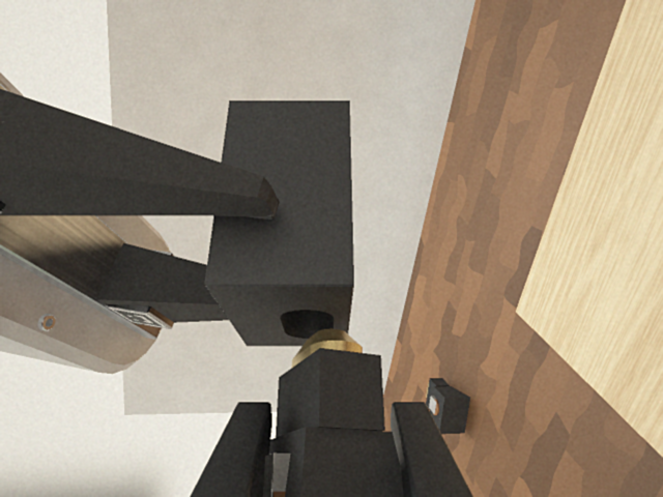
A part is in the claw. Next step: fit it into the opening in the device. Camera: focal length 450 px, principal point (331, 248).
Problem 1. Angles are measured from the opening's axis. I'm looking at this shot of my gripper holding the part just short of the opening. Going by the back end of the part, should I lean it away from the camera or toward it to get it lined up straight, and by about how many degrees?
Away from the camera, 2°

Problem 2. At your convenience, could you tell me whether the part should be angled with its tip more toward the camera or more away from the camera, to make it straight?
Toward

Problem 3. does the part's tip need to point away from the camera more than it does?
no

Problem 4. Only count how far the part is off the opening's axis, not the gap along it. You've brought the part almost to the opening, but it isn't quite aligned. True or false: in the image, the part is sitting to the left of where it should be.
False
